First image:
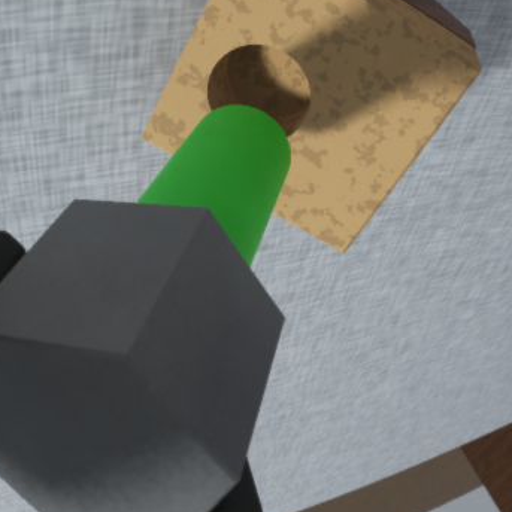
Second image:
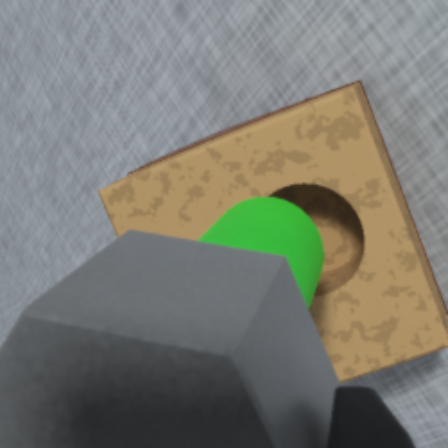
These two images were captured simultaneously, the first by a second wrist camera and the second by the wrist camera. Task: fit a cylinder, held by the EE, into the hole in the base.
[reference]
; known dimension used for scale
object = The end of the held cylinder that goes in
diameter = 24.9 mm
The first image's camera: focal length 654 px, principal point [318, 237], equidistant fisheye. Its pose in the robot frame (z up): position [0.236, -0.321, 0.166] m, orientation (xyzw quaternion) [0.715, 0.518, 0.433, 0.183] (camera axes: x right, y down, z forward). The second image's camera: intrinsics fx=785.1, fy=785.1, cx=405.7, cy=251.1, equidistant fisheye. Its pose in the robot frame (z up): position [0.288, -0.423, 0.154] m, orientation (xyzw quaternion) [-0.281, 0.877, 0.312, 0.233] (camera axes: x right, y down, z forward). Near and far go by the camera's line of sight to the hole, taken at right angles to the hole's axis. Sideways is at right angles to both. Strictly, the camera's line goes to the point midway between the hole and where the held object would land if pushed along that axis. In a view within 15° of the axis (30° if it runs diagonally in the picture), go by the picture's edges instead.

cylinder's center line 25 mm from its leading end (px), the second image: [243, 290]
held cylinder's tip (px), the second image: [266, 253]
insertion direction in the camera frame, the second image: [0.00, -0.27, 0.96]
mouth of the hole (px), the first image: [258, 95]
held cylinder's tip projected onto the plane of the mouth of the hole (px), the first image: [261, 117]
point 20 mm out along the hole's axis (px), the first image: [240, 121]
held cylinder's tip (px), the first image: [240, 153]
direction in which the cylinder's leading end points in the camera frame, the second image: [0.00, -0.27, 0.96]
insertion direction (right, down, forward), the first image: [0.13, -0.51, 0.85]
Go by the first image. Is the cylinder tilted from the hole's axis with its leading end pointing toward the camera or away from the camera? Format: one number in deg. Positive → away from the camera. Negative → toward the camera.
0
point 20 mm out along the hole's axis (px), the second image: [294, 264]
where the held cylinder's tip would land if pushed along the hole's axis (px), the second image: [283, 227]
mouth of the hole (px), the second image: [306, 241]
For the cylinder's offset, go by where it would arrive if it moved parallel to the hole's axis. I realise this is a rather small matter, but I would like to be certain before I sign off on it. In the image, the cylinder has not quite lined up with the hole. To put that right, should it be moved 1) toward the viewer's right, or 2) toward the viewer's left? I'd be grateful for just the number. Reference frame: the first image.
2
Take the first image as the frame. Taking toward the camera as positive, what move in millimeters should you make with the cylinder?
5 mm
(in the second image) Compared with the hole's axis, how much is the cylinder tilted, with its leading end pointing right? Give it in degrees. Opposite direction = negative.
0
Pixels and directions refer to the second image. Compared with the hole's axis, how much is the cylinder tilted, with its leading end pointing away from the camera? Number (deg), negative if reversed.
0
